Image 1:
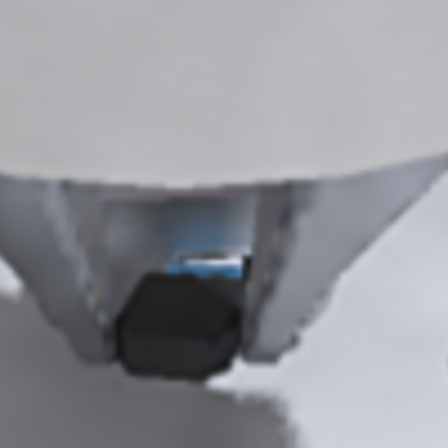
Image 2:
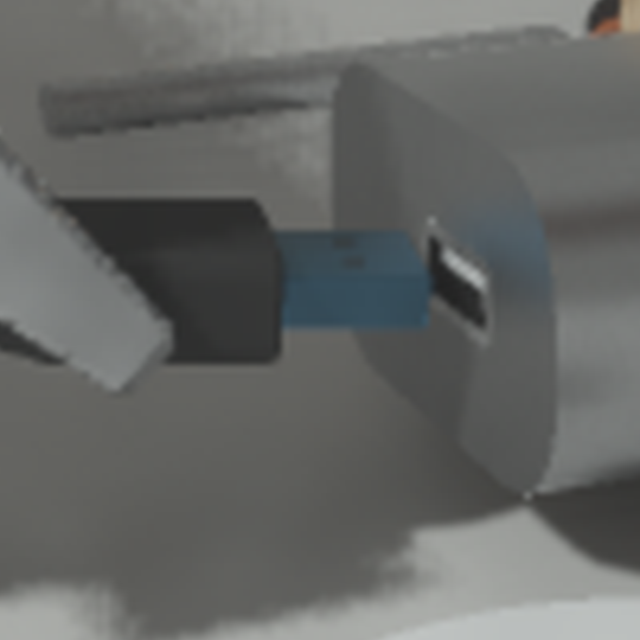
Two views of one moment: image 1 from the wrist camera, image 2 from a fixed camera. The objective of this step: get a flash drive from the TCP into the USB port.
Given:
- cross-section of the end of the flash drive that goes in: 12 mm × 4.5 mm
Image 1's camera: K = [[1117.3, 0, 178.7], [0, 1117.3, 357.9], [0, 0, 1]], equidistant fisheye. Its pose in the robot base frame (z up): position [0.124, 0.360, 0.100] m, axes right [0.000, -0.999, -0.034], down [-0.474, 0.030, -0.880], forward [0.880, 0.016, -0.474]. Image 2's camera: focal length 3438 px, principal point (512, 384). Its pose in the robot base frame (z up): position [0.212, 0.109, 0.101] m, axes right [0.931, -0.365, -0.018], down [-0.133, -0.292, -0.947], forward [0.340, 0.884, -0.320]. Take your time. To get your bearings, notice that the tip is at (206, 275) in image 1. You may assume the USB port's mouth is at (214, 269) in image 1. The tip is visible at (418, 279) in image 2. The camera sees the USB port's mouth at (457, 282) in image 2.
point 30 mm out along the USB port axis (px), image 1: (220, 349)
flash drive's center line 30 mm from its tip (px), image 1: (173, 343)
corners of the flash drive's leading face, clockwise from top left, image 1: (172, 260), (241, 265), (240, 289), (172, 284)
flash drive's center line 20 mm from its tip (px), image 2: (168, 279)
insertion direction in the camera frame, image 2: [0.93, -0.13, 0.34]
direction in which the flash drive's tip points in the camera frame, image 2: [0.98, -0.01, 0.20]
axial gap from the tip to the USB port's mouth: 2.8 mm
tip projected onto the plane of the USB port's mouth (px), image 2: (450, 275)
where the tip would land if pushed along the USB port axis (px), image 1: (206, 268)
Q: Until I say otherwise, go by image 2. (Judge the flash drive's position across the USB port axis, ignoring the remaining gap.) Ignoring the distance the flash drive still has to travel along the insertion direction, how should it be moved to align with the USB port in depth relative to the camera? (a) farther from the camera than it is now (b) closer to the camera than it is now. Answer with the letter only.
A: b
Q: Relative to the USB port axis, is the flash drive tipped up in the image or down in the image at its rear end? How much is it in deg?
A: up, 7.3°
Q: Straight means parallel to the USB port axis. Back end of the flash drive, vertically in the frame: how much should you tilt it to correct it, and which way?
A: 7.3°, down
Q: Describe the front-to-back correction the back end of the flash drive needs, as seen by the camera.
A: Leaning toward the camera
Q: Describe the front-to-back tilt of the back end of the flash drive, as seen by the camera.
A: Leaning away from the camera
